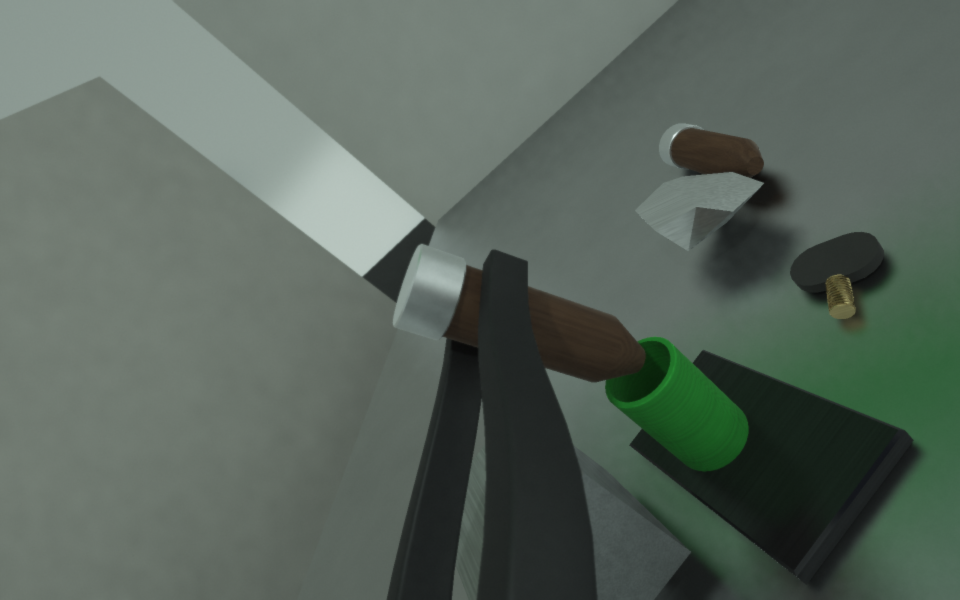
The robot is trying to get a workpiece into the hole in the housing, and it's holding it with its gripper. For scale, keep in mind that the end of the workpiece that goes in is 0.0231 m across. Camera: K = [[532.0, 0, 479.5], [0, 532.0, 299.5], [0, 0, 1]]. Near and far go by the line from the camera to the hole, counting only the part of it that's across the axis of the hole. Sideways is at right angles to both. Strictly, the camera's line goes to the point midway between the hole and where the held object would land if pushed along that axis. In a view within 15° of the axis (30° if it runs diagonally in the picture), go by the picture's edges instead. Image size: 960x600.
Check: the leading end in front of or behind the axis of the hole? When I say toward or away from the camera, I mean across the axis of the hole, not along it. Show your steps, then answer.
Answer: Leading end at (637, 360), hole at (638, 370)
Gap along the axis ≈ 2.3 mm
Pushed straight in, it lands at (641, 363)
Its miss has a component of 2.5 px away from the viewer
Scale that way ≈ 1.93 px/mm
Offset = 2.5 / 1.93 = 1.3 mm
Answer: Behind
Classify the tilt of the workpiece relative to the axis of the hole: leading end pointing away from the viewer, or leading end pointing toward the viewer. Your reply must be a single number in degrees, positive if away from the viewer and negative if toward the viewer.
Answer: -4
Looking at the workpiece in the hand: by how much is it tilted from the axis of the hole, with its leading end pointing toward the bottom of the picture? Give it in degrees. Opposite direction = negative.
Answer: -21
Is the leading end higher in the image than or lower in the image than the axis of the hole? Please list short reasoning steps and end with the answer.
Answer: Leading end at (637, 360), hole at (638, 370)
Gap along the axis ≈ 2.3 mm
Pushed straight in, it lands at (641, 363)
Its miss has a component of 7.1 px toward the top of the picture
Scale that way ≈ 3.0 px/mm
Offset = 7.1 / 3.0 = 2.4 mm
Answer: Higher
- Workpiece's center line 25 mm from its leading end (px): (571, 338)
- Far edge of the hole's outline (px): (622, 355)
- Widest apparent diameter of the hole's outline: 73 px
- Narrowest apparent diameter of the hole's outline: 47 px
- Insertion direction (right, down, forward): [0.72, 0.59, 0.36]
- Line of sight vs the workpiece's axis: 59 degrees
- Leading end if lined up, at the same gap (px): (634, 366)
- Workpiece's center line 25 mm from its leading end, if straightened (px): (589, 316)
